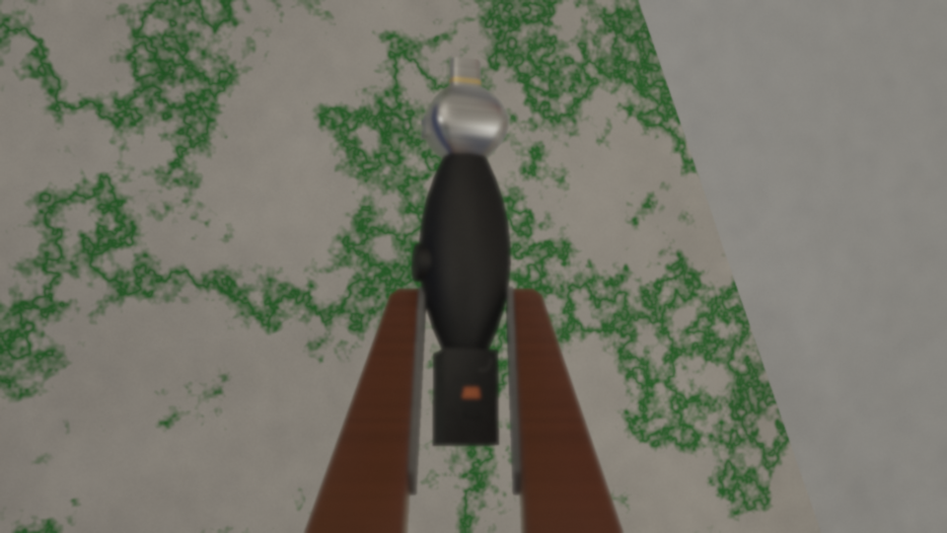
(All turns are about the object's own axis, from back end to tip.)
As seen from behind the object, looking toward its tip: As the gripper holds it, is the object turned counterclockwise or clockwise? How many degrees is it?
15.2 degrees clockwise
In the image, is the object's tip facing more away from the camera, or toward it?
away
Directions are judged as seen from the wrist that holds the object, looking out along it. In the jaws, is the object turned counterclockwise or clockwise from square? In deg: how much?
15.2 degrees clockwise
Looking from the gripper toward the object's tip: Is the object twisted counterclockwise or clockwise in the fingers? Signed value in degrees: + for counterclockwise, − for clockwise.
-15.2
